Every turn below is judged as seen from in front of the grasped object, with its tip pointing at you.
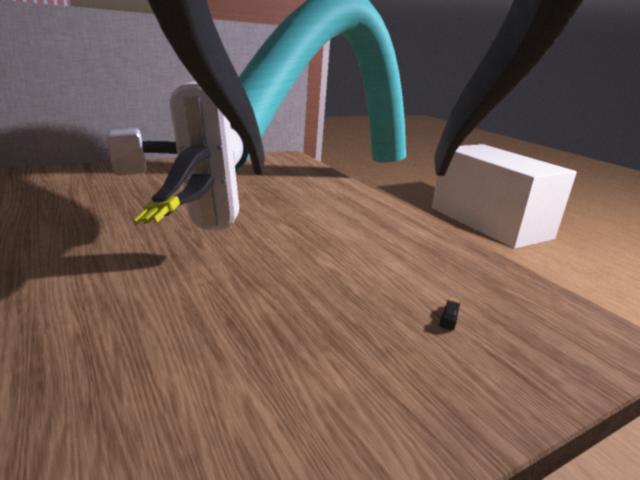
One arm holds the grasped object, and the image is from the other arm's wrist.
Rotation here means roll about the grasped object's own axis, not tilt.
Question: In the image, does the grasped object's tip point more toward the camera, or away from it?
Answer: Toward
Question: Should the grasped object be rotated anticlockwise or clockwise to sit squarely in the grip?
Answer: Clockwise
